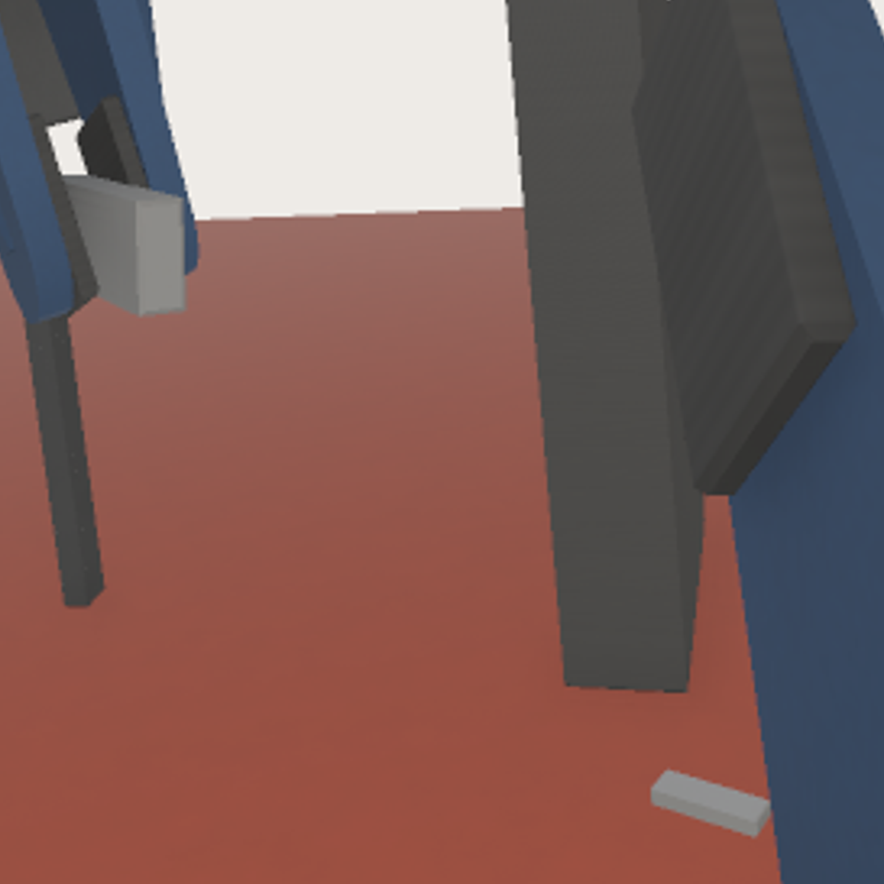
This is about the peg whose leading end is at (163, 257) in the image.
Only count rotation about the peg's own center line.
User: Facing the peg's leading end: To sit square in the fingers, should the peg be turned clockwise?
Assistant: No
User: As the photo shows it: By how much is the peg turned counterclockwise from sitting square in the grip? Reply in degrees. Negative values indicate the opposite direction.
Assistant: -11
